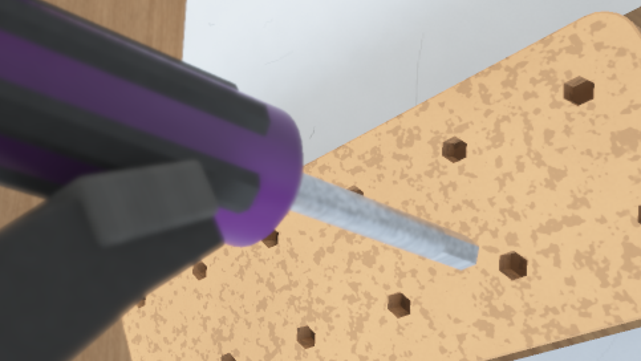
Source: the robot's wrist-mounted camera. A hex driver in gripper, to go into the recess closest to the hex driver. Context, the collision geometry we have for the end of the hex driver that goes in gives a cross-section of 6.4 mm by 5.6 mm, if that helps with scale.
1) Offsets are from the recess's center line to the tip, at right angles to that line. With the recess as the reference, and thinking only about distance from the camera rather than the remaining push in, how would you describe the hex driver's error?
Closer to the camera than the target

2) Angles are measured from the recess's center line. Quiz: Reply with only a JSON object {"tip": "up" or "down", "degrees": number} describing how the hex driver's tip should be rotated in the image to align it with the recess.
{"tip": "up", "degrees": 18}

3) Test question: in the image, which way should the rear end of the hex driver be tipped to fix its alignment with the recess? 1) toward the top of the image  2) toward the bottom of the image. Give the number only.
2

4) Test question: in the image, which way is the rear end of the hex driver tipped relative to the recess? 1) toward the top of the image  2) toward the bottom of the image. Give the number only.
1

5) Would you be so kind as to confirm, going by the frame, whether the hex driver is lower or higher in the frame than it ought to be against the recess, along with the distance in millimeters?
Higher, 3.7 mm

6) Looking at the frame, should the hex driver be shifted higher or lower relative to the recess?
Lower

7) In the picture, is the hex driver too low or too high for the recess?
It's too high in the picture.

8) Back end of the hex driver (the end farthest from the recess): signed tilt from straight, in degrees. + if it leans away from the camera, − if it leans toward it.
11°

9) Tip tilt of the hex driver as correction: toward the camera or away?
As correction, the tip should be tilted 11° away from the camera.
